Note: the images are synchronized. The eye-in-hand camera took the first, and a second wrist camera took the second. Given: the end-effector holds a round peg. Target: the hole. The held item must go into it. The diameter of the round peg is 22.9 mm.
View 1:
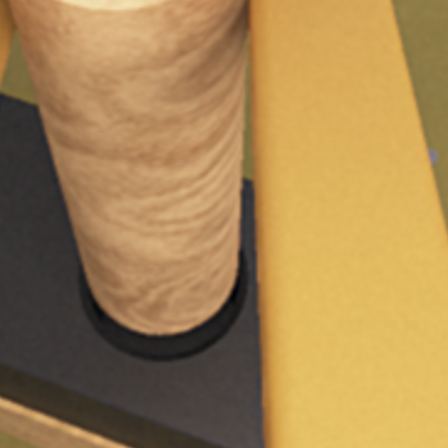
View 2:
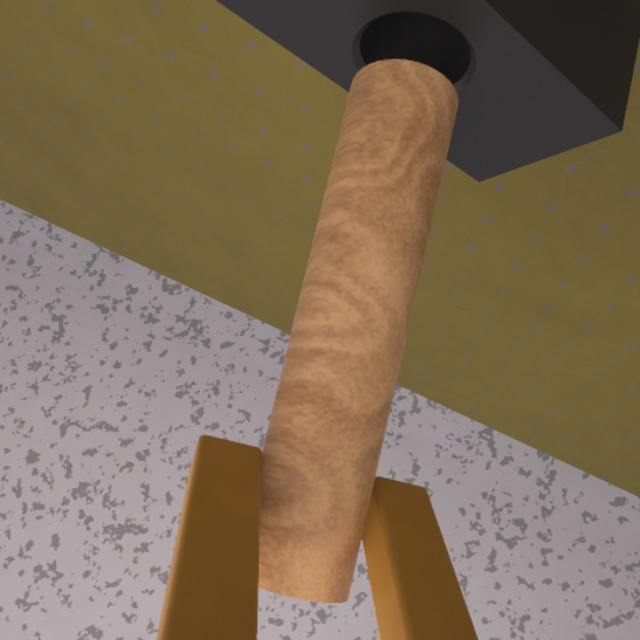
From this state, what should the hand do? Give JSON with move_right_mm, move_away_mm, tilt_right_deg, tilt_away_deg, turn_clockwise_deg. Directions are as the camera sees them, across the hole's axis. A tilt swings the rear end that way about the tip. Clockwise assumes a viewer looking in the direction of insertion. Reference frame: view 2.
{"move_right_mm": 0.1, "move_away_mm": -0.3, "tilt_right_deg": 0, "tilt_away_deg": 0, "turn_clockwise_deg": 0}
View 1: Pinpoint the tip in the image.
(161, 259)
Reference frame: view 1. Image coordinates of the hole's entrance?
(163, 276)
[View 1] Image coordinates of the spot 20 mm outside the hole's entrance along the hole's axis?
(158, 236)
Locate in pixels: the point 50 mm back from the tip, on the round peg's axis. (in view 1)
(146, 131)
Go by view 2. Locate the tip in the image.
(403, 98)
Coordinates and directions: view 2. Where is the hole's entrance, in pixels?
(412, 61)
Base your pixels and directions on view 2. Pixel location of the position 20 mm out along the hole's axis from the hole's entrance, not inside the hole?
(392, 148)
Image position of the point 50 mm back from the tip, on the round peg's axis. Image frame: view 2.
(351, 323)
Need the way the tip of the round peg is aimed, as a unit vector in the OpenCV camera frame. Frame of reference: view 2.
[0.23, -0.97, 0.10]
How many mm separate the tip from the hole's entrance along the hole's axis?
8.4 mm
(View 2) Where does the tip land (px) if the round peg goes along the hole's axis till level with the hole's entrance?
(412, 61)
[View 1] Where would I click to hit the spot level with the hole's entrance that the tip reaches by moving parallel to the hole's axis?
(163, 275)
